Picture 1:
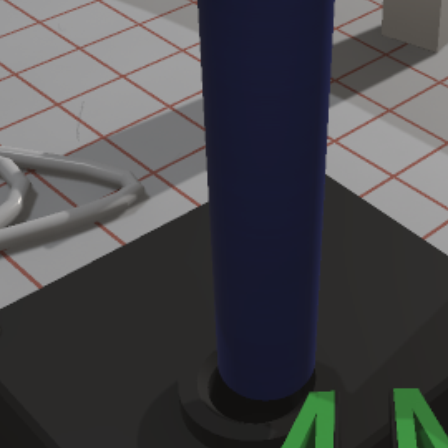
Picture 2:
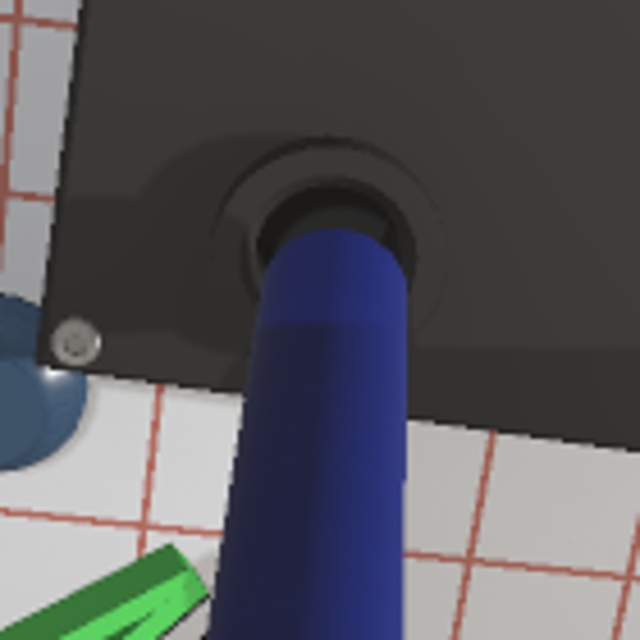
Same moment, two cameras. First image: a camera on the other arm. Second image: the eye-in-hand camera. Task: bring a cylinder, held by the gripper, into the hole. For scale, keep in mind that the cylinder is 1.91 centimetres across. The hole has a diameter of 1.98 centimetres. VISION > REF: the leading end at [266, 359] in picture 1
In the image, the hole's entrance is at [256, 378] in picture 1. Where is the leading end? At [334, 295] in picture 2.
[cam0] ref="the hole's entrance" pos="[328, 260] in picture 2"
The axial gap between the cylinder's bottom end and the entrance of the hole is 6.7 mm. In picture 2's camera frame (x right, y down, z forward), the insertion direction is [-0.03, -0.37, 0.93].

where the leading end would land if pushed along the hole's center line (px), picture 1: [267, 382]
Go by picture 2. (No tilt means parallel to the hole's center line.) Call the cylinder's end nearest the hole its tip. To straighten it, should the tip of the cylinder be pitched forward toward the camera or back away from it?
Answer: The tip should be pitched back away from the camera.
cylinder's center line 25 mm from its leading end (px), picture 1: [266, 276]
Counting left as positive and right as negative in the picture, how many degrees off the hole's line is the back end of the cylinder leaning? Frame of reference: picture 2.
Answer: 5°
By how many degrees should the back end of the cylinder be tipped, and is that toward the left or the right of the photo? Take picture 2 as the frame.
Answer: 5°, toward the right.
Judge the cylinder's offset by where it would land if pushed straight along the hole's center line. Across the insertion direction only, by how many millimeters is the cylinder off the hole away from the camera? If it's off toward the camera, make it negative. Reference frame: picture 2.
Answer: +2.4 mm
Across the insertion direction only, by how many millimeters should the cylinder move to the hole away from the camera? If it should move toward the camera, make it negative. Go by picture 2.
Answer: -2.4 mm
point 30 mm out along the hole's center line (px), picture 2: [338, 346]
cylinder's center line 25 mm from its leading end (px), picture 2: [326, 389]
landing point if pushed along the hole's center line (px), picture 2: [332, 277]
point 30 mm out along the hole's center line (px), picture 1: [251, 267]
